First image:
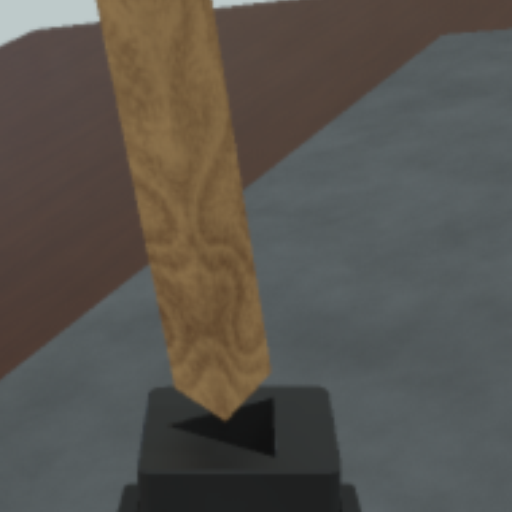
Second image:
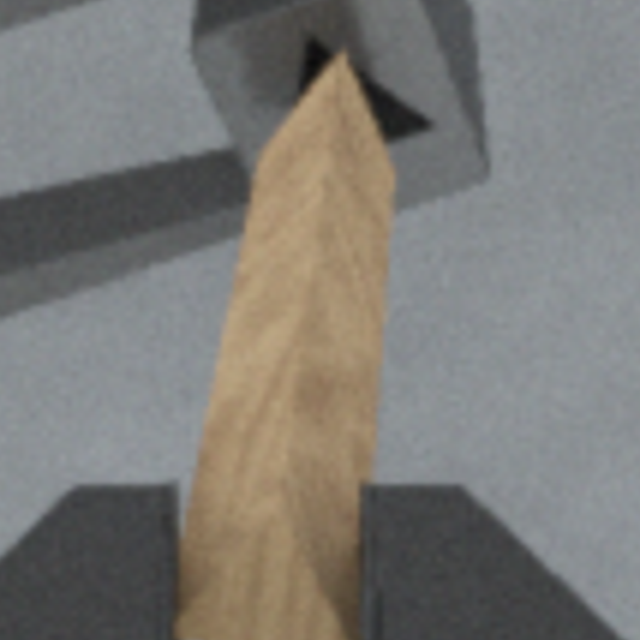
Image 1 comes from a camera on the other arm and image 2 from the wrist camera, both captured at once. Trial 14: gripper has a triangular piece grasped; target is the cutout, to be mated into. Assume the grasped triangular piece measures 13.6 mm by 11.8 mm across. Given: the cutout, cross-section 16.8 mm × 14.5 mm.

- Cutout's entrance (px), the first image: x=239, y=425
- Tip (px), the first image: x=223, y=393
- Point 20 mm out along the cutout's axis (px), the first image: x=238, y=290
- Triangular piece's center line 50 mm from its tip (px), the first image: x=154, y=13
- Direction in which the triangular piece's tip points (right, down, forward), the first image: [0.15, 0.89, 0.43]
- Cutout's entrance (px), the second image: x=342, y=114
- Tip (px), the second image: x=332, y=125
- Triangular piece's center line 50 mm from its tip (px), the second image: x=297, y=376
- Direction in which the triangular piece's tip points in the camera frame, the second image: [0.08, -0.56, 0.83]
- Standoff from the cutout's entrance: 5 mm
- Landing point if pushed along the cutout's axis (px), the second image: x=332, y=99
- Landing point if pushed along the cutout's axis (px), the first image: x=224, y=426
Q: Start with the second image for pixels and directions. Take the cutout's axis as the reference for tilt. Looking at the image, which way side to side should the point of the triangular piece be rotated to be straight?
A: Left
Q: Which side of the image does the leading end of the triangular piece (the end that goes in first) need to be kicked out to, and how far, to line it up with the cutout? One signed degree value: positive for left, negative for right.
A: 3°
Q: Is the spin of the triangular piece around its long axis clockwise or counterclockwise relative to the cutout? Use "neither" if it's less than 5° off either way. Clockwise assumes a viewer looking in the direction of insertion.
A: Clockwise
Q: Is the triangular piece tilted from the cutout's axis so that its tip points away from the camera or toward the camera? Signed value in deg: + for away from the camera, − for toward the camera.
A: 8
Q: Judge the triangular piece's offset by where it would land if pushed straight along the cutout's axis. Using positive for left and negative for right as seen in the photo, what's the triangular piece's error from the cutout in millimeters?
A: +1 mm
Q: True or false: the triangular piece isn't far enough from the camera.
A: True
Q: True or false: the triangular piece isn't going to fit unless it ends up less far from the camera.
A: False
